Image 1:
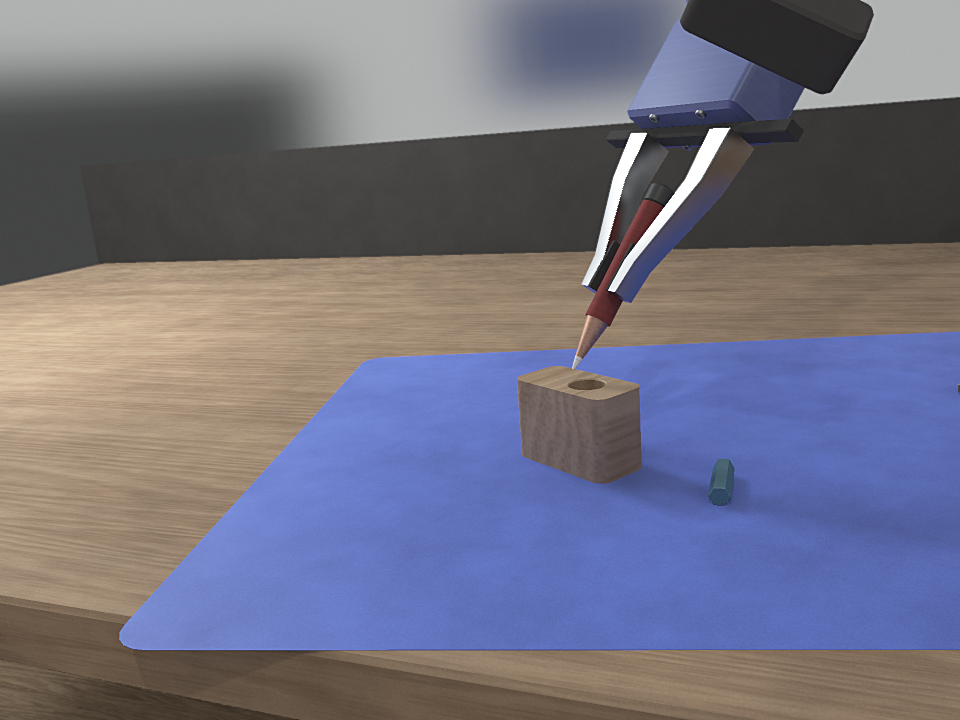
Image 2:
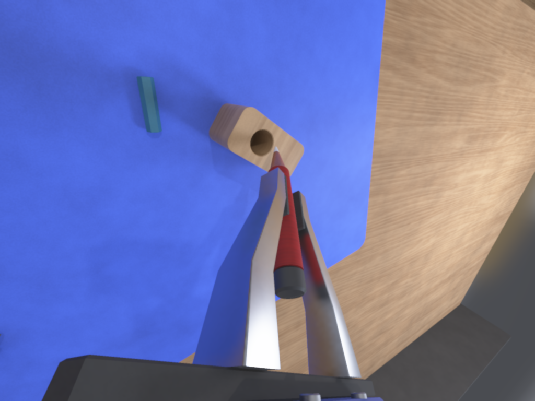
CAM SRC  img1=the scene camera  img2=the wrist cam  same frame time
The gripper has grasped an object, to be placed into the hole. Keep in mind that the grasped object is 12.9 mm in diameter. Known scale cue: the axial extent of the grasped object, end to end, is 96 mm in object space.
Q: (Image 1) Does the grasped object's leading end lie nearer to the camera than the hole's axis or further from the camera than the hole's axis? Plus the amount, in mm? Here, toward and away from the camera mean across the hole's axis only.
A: further, 4 mm

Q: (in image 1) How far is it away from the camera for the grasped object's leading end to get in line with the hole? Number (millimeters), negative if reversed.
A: -4

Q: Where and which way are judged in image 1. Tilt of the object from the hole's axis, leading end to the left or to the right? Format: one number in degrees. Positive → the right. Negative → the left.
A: -29

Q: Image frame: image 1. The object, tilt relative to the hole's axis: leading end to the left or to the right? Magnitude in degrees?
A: left, 29°

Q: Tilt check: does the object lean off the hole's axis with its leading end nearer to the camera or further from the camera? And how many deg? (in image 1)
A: nearer, 20°

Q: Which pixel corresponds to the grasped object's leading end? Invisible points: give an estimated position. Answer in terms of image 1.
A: (573, 369)

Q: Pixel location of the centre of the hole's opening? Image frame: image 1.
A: (587, 384)

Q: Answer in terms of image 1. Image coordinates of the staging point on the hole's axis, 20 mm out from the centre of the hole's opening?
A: (585, 342)

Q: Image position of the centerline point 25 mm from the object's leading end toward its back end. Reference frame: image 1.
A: (596, 321)

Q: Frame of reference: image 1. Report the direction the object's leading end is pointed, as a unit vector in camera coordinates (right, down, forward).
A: [-0.45, 0.89, -0.02]

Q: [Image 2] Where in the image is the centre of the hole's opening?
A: (262, 143)

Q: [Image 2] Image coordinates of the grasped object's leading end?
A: (275, 147)

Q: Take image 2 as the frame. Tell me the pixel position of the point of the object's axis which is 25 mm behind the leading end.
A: (278, 172)

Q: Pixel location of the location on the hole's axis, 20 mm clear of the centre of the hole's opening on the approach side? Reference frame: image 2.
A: (277, 149)

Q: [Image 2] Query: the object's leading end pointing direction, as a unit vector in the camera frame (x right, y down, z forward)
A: [-0.04, -0.76, 0.65]

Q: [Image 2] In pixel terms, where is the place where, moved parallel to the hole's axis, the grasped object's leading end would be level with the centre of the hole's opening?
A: (270, 145)

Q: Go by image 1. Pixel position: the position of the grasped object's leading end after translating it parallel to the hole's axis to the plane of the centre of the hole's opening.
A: (573, 382)
